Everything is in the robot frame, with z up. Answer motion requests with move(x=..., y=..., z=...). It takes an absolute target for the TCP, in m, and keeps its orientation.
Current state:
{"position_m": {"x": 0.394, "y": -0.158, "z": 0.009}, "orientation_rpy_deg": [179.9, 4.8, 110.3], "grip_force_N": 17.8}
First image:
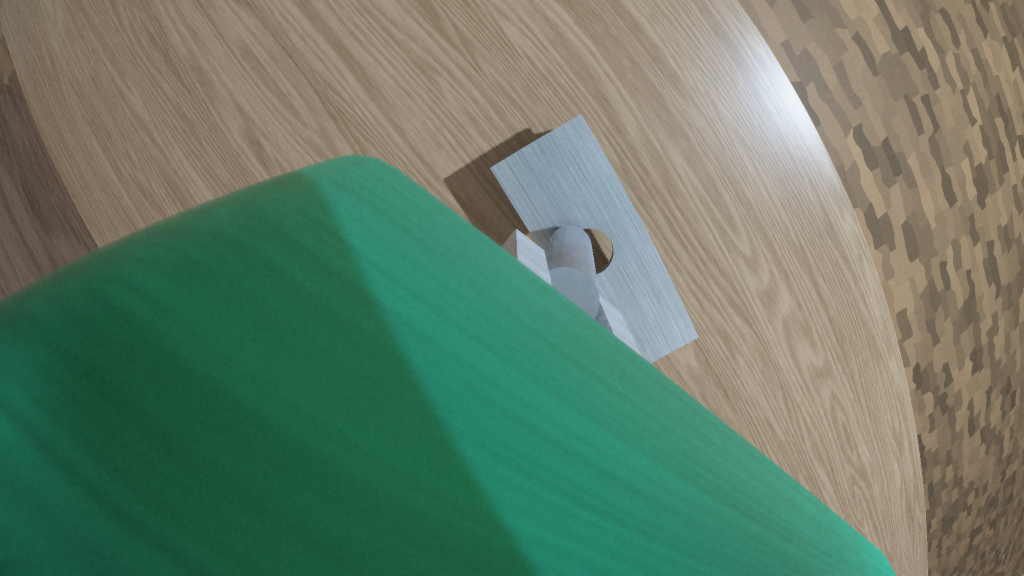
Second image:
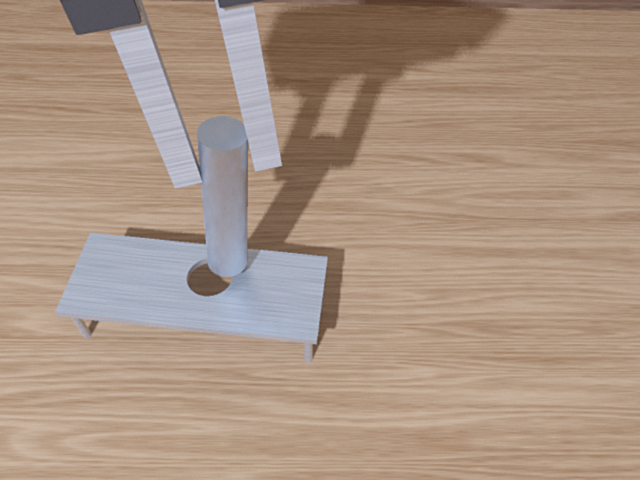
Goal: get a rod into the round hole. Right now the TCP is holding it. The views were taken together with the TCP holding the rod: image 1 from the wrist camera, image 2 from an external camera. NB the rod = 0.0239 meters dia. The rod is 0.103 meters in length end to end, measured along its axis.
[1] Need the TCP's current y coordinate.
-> -0.158 m
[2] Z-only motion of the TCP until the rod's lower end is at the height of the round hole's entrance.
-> move(x=0.394, y=-0.158, z=0.000)
